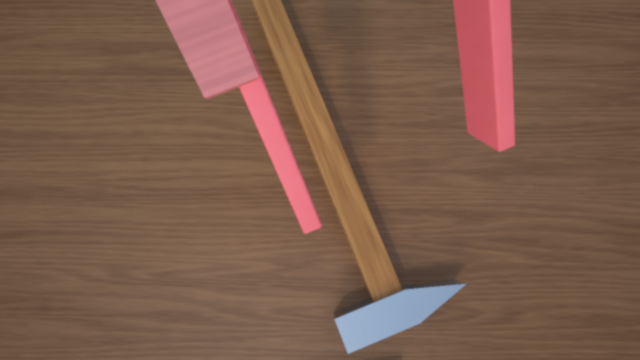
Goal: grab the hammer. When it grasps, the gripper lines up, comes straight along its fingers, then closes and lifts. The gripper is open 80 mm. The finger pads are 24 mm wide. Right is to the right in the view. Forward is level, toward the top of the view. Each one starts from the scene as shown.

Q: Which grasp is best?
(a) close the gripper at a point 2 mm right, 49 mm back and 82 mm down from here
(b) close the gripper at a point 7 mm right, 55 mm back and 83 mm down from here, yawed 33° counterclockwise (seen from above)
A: (a)
